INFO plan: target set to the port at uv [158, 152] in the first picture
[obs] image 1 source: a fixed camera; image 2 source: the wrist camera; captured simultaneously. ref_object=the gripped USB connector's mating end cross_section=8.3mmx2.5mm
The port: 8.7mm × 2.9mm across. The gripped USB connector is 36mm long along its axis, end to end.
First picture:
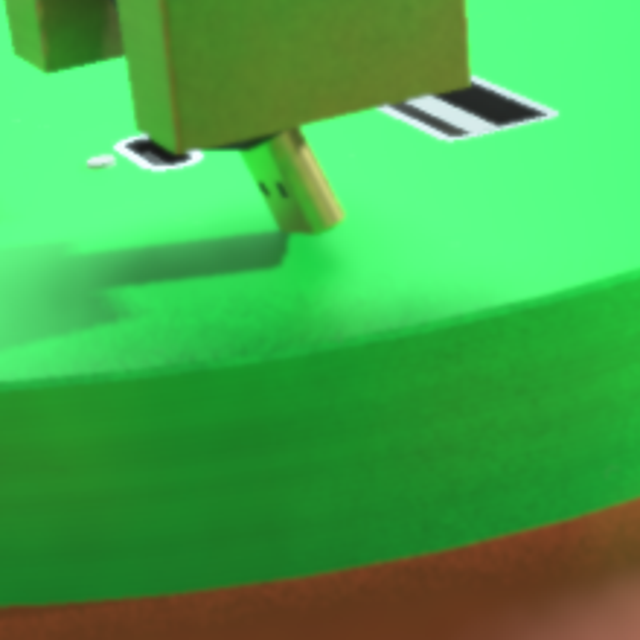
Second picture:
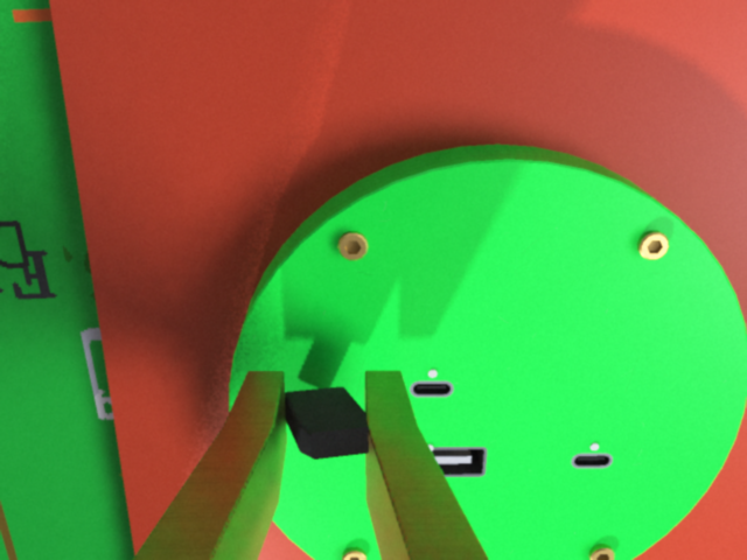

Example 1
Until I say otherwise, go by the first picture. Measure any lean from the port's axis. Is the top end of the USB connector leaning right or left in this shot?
Left.

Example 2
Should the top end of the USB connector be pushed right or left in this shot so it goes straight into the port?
Right.

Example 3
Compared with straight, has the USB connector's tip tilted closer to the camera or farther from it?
Closer to the camera.

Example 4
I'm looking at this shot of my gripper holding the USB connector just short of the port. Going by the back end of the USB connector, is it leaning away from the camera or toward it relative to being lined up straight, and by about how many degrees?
Away from the camera, 7°

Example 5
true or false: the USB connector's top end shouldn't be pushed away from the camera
true

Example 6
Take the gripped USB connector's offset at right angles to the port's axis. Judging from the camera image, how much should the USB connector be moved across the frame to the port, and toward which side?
9.6 mm toward the left

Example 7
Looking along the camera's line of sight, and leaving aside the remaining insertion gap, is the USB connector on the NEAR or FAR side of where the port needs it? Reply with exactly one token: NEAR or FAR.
NEAR
